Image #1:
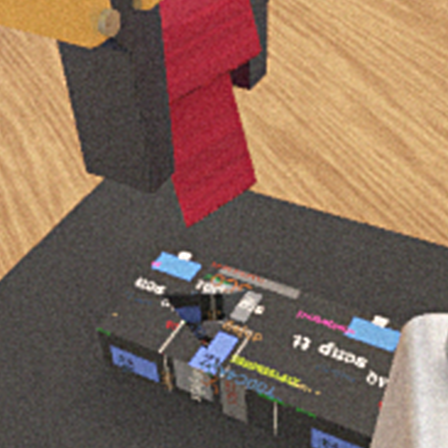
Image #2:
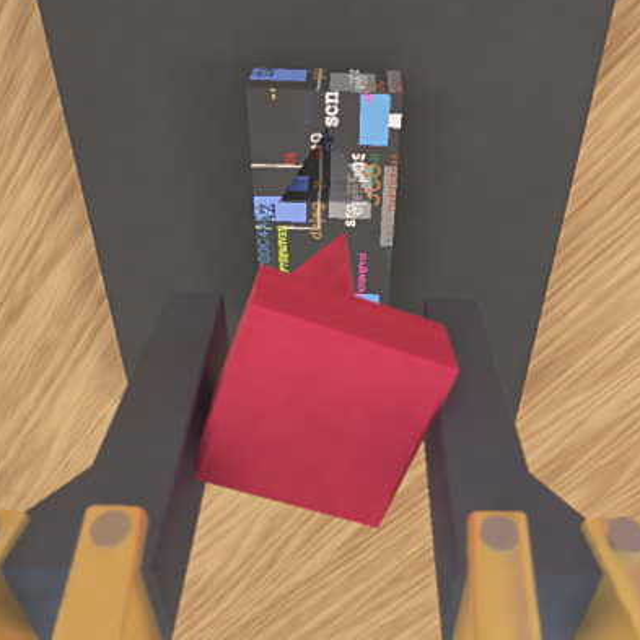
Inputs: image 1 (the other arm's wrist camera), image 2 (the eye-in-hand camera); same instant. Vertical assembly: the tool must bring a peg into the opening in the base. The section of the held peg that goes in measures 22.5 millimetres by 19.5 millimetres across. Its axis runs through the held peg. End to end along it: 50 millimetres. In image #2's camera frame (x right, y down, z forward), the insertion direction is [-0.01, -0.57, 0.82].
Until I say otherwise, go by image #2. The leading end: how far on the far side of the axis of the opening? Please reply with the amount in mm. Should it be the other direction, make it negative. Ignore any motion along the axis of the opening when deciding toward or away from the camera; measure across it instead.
3.4
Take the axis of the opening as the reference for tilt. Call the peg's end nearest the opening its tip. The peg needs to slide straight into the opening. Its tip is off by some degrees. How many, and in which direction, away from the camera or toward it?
13 degrees, away from the camera.
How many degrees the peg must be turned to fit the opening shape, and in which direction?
20° counterclockwise
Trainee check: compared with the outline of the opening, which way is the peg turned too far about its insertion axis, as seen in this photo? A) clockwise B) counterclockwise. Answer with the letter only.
A
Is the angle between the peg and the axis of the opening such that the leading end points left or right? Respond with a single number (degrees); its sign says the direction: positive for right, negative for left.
-1
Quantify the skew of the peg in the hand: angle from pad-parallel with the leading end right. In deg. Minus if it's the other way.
-2
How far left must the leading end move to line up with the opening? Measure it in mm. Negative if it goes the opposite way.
1.1
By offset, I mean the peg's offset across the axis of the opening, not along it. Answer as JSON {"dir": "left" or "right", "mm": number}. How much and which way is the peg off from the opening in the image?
{"dir": "right", "mm": 1.1}
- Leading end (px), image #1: x=207, y=200
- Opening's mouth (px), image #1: x=205, y=310
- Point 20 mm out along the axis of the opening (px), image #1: x=199, y=256
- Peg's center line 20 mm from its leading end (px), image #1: x=186, y=129
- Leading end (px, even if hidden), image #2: x=322, y=284
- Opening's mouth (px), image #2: x=326, y=179
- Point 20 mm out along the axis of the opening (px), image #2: x=322, y=221
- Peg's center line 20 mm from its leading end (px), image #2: x=321, y=329
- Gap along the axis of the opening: 39.1 mm
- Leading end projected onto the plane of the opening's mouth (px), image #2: x=329, y=191
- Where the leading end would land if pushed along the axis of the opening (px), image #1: x=218, y=312
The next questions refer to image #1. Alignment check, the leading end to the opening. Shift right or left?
Left
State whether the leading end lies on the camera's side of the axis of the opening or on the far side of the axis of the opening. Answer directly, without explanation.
Camera's side
